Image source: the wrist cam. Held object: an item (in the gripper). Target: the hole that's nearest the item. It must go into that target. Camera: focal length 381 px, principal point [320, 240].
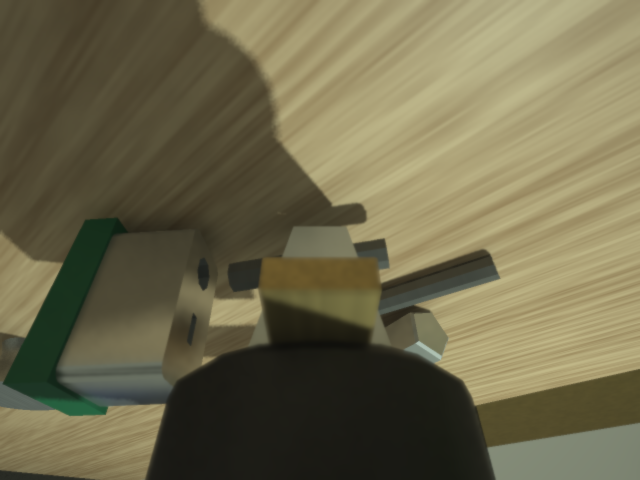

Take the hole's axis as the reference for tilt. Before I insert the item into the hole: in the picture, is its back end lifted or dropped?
Lifted
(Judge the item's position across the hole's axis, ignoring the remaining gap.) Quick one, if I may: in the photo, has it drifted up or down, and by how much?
Down, 1.7 mm
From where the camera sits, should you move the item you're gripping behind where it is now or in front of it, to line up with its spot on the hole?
Behind
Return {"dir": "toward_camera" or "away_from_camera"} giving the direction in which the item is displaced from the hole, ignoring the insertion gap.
{"dir": "toward_camera"}
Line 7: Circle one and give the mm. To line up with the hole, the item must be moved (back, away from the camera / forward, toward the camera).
Back, away from the camera, 1.8 mm
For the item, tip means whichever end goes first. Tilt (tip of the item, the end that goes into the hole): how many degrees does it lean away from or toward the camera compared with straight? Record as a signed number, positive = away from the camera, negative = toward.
5°
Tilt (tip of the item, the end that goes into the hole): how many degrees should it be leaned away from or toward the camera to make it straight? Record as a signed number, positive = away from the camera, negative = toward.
-5°
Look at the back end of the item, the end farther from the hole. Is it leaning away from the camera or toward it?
Toward it
